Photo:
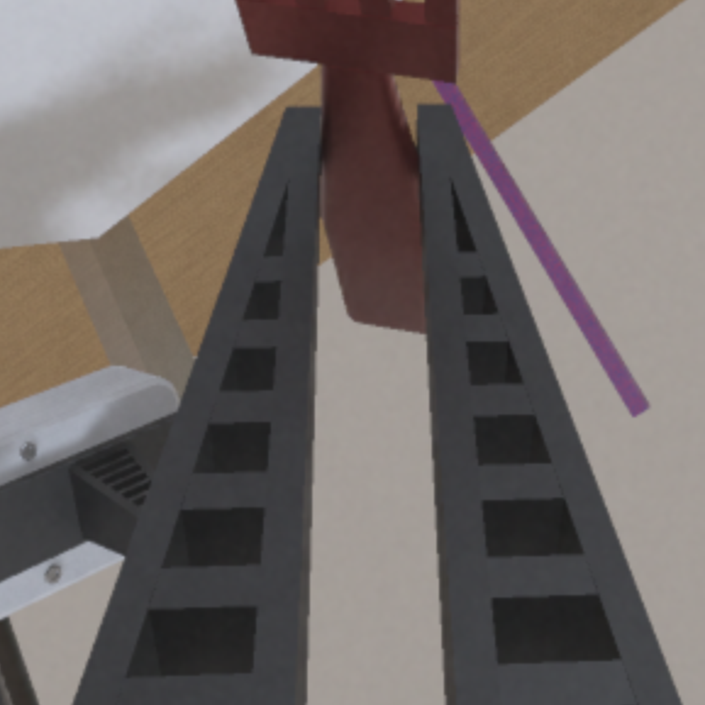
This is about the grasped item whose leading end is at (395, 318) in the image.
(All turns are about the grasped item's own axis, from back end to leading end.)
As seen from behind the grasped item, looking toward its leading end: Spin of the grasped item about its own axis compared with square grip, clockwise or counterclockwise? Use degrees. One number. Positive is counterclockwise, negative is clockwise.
-11.7

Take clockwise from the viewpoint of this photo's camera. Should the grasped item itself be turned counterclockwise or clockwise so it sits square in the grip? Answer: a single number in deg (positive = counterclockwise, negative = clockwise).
11.7

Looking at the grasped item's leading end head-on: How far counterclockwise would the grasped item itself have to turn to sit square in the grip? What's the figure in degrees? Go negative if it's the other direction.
-11.7

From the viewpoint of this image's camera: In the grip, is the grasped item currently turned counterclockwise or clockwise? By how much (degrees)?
11.7 degrees clockwise
